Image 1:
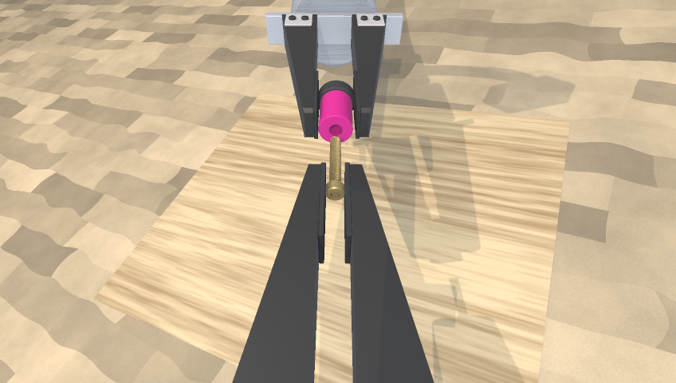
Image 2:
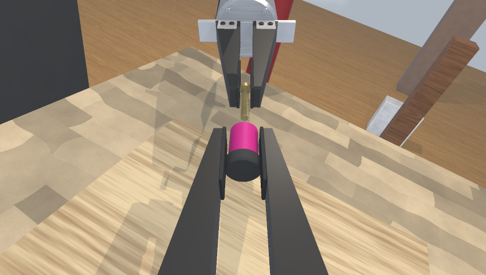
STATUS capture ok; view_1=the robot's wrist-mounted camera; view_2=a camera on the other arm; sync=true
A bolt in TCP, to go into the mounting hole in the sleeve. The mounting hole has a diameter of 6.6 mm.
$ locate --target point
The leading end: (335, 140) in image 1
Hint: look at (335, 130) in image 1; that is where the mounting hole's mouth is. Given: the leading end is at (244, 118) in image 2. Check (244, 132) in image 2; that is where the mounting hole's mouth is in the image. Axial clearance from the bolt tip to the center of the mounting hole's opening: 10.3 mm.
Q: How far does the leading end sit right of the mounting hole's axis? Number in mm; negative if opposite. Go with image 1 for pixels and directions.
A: 0

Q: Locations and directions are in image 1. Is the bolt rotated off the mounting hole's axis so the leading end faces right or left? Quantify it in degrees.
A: 0°

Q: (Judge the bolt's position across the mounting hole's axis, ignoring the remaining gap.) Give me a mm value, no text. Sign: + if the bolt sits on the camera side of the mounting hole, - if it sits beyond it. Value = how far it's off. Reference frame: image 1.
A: 2

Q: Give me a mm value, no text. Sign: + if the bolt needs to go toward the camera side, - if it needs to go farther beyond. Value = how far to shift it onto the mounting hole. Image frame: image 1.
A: -2
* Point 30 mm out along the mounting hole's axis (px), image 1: (334, 173)
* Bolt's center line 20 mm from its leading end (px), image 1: (335, 170)
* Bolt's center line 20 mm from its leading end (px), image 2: (244, 98)
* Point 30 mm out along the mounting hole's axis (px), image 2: (245, 101)
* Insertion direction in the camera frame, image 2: [-0.03, 0.69, -0.72]
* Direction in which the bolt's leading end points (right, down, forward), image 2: [-0.02, 0.69, -0.72]
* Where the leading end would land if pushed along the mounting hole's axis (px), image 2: (244, 129)
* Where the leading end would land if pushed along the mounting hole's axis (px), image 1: (335, 126)

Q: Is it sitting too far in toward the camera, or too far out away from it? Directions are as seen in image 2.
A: Too far in toward the camera

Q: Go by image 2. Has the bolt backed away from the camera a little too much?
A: No
